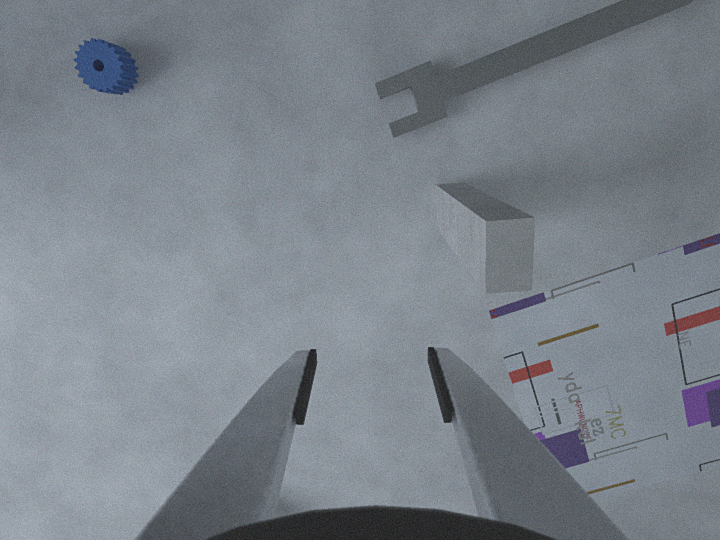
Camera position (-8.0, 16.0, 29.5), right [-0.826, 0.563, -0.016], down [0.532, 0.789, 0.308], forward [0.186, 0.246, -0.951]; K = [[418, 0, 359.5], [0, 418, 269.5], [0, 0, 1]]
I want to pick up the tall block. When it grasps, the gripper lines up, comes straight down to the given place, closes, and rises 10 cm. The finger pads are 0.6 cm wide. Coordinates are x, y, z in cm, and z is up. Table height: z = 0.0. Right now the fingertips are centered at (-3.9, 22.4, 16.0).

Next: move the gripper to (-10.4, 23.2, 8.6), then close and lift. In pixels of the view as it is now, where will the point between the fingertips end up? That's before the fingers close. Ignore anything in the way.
(487, 230)

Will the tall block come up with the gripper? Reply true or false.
true
